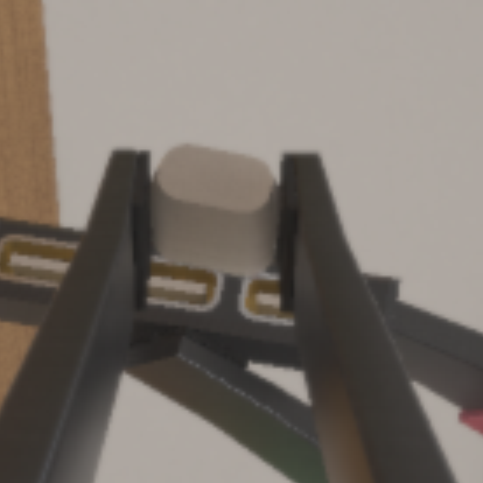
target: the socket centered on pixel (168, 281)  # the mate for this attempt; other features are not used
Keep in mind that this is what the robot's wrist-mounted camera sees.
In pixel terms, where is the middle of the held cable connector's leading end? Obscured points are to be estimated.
[214, 253]

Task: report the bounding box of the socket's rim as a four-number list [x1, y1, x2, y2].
[119, 259, 216, 305]

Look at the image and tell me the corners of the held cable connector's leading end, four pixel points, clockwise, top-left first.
[168, 225], [269, 246], [261, 282], [158, 260]

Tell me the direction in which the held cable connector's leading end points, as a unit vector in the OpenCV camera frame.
[0.00, 0.48, 0.88]

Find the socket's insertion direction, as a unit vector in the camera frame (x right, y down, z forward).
[0.05, 0.49, 0.87]

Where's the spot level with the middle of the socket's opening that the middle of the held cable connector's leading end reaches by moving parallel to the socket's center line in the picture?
[219, 303]

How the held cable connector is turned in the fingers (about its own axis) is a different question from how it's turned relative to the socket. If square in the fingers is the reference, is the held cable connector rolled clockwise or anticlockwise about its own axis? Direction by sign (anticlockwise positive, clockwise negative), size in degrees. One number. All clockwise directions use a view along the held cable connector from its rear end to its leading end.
-12.2

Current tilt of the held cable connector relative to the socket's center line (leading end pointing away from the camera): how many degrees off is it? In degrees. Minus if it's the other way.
1.2

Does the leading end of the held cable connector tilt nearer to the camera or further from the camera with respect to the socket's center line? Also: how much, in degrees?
1.2 degrees further

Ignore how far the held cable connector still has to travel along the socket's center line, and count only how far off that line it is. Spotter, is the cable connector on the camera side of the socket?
Yes

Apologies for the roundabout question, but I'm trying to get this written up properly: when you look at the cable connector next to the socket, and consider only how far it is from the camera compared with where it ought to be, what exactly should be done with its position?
Move it farther from the camera

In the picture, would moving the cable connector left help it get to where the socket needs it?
Yes

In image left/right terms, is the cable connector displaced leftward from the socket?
No
